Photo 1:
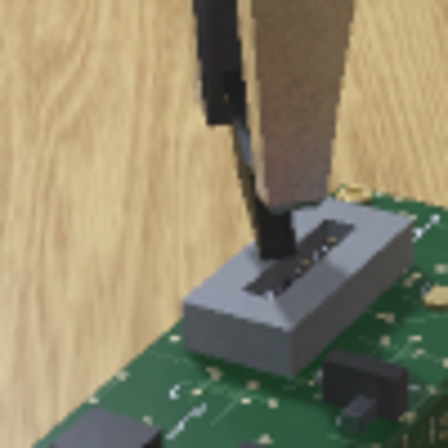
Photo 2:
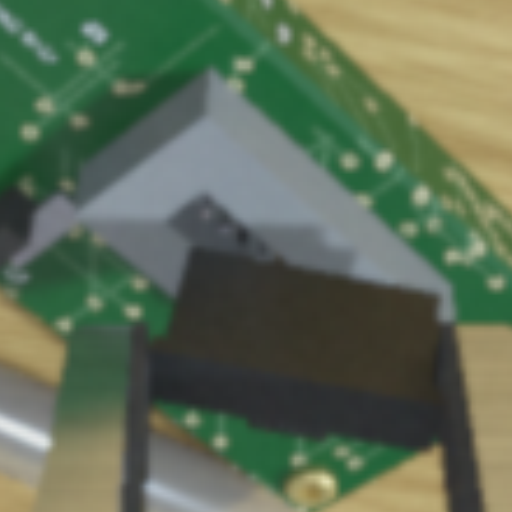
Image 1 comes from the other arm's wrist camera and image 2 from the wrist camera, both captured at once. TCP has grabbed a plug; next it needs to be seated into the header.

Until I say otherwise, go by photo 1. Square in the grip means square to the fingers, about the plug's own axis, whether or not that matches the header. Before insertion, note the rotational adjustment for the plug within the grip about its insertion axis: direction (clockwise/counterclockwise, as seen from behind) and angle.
Counterclockwise, 8°
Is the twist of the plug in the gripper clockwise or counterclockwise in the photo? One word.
clockwise
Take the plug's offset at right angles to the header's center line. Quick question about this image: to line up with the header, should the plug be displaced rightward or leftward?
It should be displaced rightward.
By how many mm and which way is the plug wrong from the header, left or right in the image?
5 mm left
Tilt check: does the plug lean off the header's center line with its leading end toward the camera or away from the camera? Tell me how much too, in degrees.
7° away
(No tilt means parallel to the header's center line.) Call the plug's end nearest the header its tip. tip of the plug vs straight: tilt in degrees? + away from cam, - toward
+7°
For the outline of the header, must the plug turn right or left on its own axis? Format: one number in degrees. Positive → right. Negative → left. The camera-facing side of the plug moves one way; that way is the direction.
-40
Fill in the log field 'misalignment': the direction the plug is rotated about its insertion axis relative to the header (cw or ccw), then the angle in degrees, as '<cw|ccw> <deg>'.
ccw 40
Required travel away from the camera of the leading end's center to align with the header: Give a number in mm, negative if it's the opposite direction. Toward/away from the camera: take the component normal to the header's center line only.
-3
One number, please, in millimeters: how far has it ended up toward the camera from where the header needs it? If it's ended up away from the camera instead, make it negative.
-3 mm
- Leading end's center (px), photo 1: (266, 213)
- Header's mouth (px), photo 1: (301, 257)
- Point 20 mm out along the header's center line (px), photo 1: (298, 126)
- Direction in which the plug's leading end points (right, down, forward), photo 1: [0.00, 0.74, 0.68]
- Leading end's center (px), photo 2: (311, 289)
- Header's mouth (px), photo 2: (269, 277)
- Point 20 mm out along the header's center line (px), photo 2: (263, 433)
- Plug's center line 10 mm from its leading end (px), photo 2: (300, 358)
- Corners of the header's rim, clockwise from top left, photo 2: (162, 220), (204, 190), (370, 332), (329, 357)
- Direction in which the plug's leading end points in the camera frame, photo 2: [0.14, -0.58, 0.80]
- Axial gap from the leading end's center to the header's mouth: 6 mm
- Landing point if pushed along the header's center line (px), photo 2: (312, 248)
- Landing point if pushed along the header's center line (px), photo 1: (267, 249)
